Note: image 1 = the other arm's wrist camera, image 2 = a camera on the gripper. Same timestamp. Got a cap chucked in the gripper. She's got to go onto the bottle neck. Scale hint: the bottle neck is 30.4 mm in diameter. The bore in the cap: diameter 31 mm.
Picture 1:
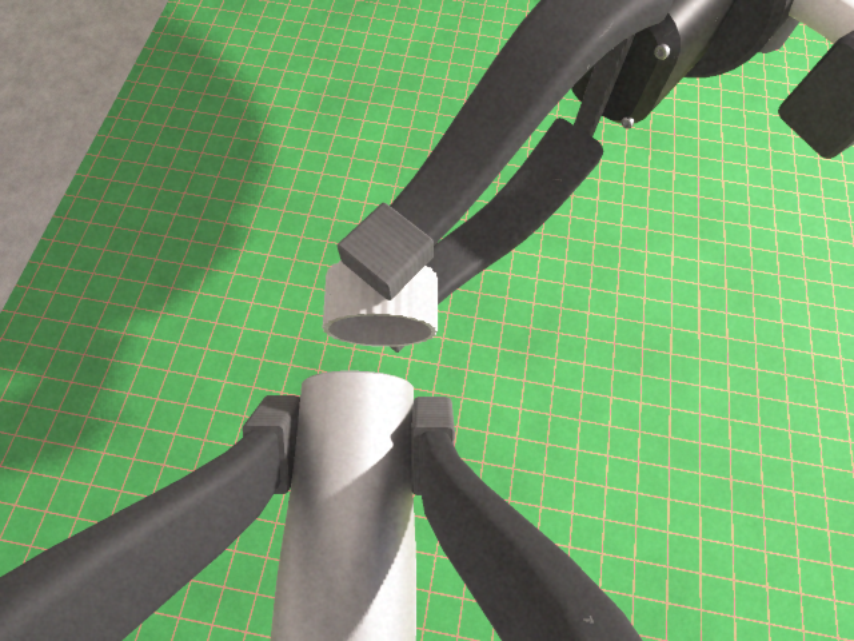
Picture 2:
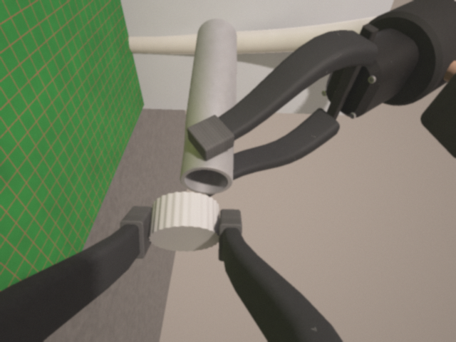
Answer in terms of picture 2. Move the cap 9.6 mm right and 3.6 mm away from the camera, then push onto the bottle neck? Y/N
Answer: No. Tilt the cap's rear end 3.7° left, pivoting on its leading end. Then make that move, and guide it straight on.
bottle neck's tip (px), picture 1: (358, 385)
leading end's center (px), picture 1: (380, 331)
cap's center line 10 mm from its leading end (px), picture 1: (381, 300)
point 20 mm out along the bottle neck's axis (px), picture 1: (362, 318)
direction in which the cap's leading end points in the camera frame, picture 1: [-0.01, 0.95, -0.31]
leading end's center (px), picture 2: (186, 208)
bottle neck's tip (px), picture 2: (206, 181)
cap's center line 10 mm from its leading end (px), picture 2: (185, 225)
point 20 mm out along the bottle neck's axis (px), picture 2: (204, 213)
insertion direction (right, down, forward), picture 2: [0.02, -0.83, 0.56]
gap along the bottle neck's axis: 19.3 mm
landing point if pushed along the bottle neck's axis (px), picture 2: (189, 176)
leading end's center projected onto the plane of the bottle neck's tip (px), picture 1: (377, 394)
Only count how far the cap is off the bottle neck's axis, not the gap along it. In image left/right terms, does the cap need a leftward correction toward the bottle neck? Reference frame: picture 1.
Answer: Yes
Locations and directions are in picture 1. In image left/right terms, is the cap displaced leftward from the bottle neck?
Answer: No
